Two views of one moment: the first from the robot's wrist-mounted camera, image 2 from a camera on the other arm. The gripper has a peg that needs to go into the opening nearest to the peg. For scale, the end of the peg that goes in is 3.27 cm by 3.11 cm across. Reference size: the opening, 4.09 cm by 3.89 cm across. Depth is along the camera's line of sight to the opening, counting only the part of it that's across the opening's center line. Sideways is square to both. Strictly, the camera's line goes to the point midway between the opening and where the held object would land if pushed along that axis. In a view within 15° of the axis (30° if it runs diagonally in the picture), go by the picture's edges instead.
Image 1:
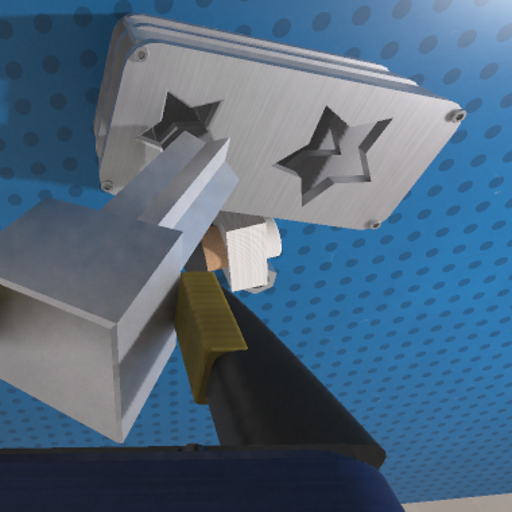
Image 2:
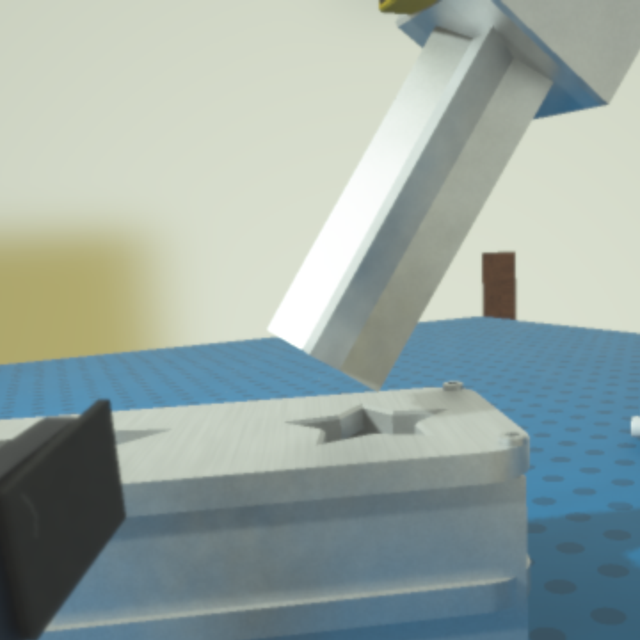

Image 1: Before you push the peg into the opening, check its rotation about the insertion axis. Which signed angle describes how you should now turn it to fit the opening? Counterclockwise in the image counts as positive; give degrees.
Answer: -16°
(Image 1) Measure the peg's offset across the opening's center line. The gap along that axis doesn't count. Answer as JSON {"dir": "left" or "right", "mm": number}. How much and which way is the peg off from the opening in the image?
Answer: {"dir": "right", "mm": 2.5}
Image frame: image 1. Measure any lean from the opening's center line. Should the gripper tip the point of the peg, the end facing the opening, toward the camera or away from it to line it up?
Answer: Toward the camera
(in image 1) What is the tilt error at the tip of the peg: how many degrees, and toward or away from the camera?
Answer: 21° away from the camera
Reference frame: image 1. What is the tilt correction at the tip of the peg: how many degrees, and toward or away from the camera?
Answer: 21° toward the camera
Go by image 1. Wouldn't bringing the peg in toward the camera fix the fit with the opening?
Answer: Yes
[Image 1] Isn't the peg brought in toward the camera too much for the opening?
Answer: No
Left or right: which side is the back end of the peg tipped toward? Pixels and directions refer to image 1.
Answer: Left
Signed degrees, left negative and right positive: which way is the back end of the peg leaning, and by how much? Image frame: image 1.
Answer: -27°
